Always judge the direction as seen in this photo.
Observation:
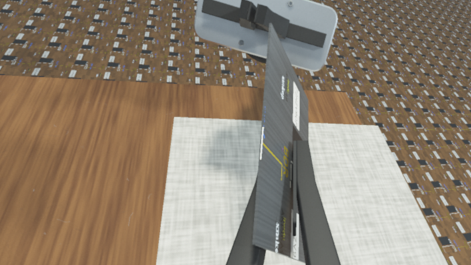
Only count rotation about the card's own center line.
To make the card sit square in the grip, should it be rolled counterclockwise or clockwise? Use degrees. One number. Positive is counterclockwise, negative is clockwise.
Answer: -19
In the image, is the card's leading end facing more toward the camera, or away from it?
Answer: away
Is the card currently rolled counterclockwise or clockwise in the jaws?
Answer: counterclockwise
